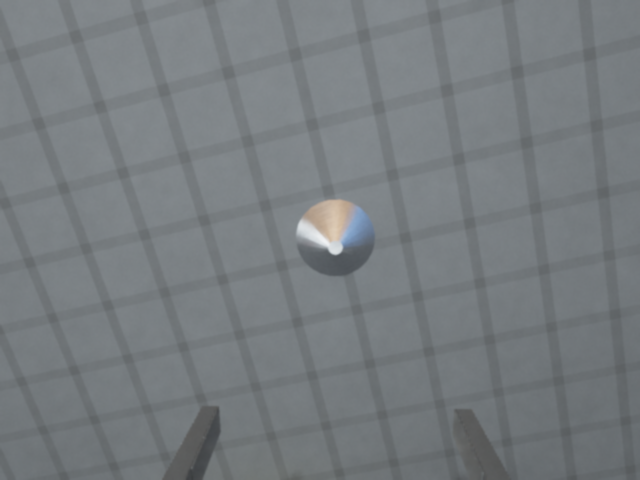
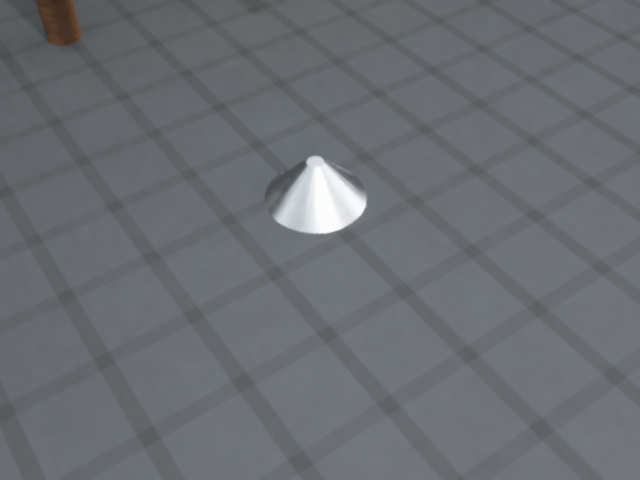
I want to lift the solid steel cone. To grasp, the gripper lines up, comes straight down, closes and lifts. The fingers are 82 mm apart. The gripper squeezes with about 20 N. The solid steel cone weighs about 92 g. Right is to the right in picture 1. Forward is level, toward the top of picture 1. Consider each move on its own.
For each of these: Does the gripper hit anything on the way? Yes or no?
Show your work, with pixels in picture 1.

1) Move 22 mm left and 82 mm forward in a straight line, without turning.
Path of the gripper's tip: (335, 420) to (265, 186)
Height above the table: 104 mm to 104 mm
Nothing is in the way.
Answer: No

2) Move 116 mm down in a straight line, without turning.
Path of the gripper's tip: (335, 420) to (335, 299)
Height above the table: 104 mm to -12 mm
After 104 mm, a finger hits the table at (407, 299).
Answer: Yes

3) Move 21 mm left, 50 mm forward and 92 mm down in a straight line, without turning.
Path of the gripper's tip: (335, 420) to (296, 226)
Height above the table: 104 mm to 11 mm
Nothing is in the way.
Answer: No
